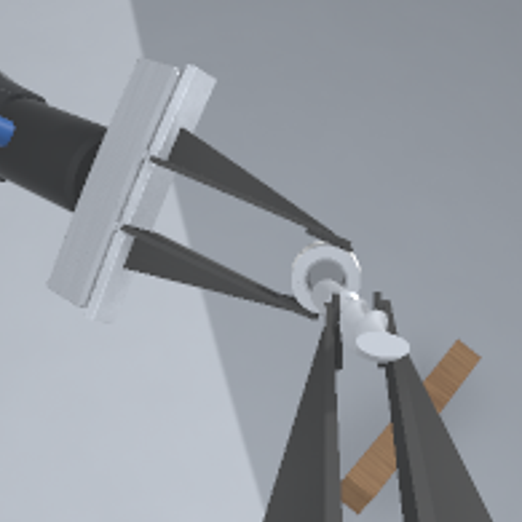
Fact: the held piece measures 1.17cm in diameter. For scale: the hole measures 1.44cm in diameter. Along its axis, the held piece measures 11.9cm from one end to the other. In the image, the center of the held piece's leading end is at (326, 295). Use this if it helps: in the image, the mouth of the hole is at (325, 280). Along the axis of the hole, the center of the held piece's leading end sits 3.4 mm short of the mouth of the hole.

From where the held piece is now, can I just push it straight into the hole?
Not yet. Tilt the held piece's tail end 6° left, pivoting on its leading end. Shift the held piece 5.3 mm up in the image. Then push it straight in.

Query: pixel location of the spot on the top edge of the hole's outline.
(325, 261)

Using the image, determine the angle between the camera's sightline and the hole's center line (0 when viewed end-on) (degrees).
4

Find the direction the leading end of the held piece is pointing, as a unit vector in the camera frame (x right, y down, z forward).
[-0.11, -0.17, 0.98]

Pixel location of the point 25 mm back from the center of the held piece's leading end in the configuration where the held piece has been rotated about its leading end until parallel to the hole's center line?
(326, 302)

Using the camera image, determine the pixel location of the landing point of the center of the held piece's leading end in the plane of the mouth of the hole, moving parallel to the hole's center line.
(326, 294)
